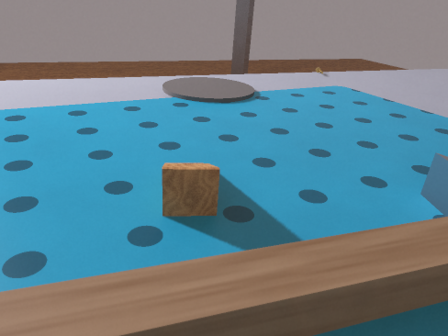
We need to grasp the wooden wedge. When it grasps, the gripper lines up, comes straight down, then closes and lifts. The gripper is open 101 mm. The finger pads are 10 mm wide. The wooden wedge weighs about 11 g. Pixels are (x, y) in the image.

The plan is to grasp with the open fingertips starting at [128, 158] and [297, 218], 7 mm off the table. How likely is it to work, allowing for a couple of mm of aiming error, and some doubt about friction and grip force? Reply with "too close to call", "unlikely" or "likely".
too close to call
